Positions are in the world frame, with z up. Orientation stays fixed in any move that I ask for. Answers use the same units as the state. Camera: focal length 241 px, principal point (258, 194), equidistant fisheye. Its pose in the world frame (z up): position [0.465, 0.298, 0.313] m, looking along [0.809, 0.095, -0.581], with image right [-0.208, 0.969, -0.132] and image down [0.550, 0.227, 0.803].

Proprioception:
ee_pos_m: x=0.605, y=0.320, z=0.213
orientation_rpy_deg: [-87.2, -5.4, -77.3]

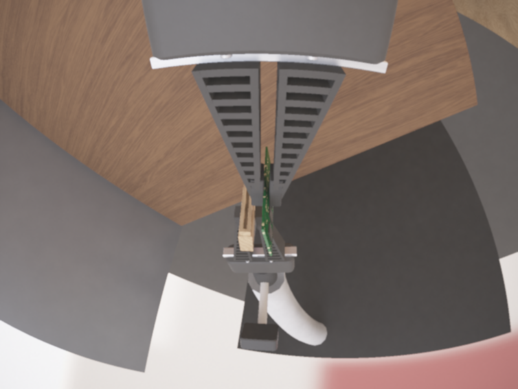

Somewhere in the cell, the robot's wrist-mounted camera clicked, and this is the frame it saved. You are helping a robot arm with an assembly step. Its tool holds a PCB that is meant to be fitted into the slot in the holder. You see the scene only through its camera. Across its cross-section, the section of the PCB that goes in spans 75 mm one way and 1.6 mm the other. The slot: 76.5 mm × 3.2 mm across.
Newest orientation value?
[-87.2, -5.4, -77.3]
